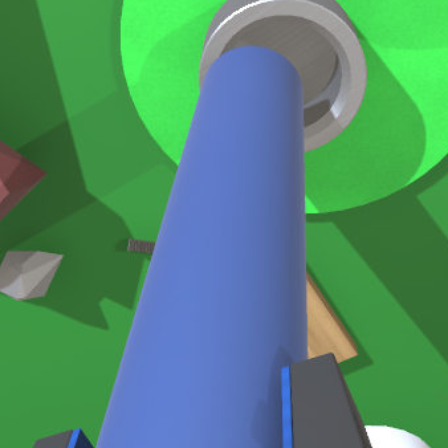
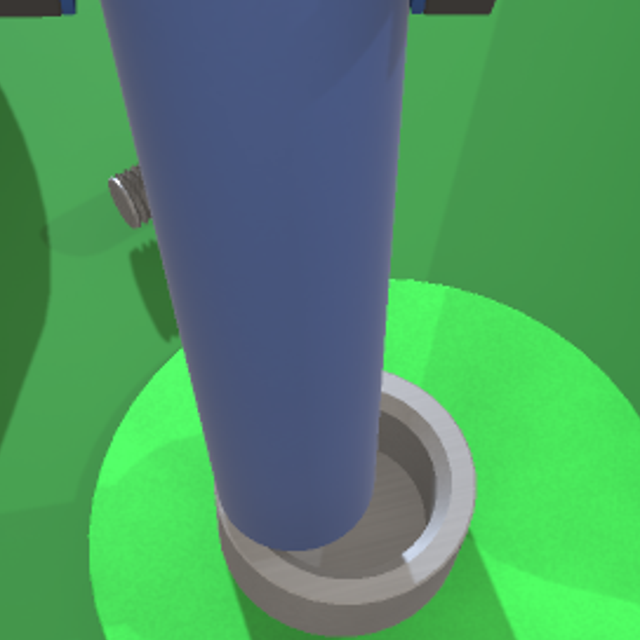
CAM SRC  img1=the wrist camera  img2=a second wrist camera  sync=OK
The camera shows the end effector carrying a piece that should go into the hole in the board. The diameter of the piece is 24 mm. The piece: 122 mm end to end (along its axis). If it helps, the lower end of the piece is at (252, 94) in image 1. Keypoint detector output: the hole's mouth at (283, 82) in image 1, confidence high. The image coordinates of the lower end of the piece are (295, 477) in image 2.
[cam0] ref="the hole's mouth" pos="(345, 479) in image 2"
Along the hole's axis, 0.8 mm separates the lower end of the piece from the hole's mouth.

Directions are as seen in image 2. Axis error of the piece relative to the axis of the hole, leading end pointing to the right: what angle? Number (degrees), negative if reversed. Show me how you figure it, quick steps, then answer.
Leading end at (295, 477)
50 mm back along its center line: (280, 295)
If it were straight, that would be at (305, 292)
The difference has a component of 24.9 px to the left
At about 8.9 px/mm, that's 24.9 / 8.9 = 2.8 mm
Its tail end leans asin(2.8 / 50) = 3° that way, so its leading end points to the right
Answer: 3
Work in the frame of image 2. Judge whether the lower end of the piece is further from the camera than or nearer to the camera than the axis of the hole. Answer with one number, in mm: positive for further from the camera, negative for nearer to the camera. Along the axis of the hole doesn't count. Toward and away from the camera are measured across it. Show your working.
Image 2: leading end at (295, 477), hole at (345, 479)
Image 1: leading end at (252, 94), hole at (283, 82)
Let g be the gap along the axis, d the offset away from image 2's camera, and s the offset to the right in image 2
s ≈ -7.6 mm
In image 2 it looks -0.8 mm out along the axis: 0.42 g + 0.91 d + 0.04 s = -0.8
In image 1 it looks 2.1 mm out along the axis: 0.38 g - 0.92 d - 0.14 s = 2.1
Solving: g = 0.7 mm, d = -0.9 mm
Answer: -0.9
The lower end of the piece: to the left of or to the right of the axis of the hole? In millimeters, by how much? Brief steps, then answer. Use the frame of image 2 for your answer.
Leading end at (295, 477), hole at (345, 479)
Gap along the axis ≈ 0.8 mm
Pushed straight in, it lands at (295, 479)
Its miss has a component of 50.2 px to the left
Scale that way ≈ 6.57 px/mm
Offset = 50.2 / 6.57 = 7.6 mm
Answer: 7.6 mm left
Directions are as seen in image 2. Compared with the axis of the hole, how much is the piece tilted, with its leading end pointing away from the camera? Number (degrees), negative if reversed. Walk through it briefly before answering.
If it were straight, the piece would be seen about 24° from end-on
It's seen about 24° from end-on
Its tail end leans 24 - 24 = 0°
Answer: 0
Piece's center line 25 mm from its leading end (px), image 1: (245, 144)
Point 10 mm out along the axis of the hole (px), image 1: (284, 98)
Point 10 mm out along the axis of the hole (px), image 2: (349, 451)
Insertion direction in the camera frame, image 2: [0.00, 0.30, 0.95]
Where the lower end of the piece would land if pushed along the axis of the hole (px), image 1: (252, 92)
